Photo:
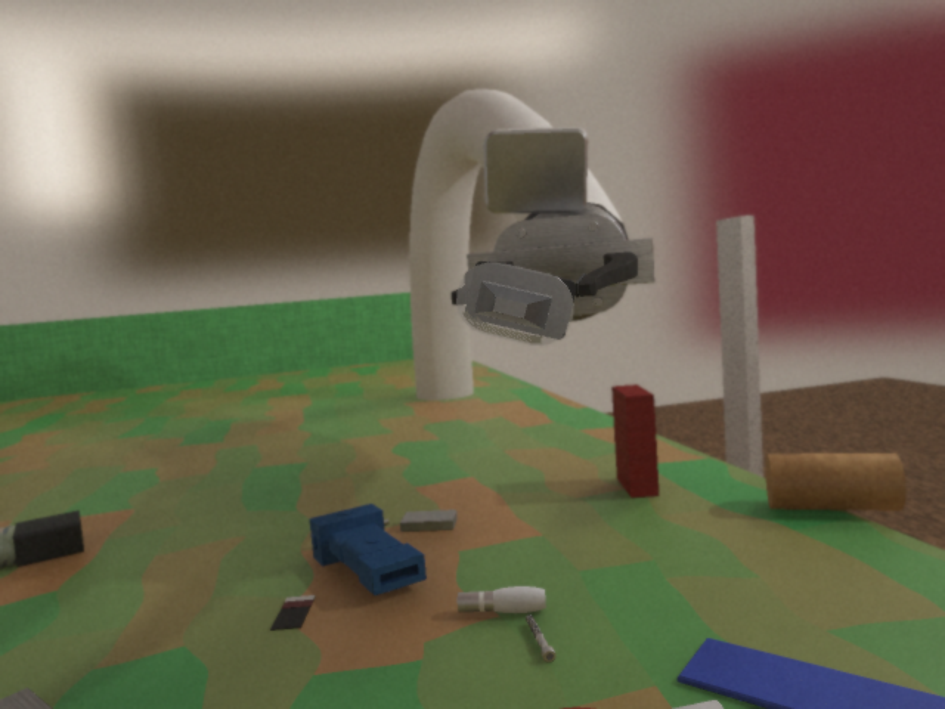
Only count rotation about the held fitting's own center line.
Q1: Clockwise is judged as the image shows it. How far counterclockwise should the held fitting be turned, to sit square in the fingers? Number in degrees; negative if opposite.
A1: 17

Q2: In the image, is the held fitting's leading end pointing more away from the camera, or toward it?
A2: toward
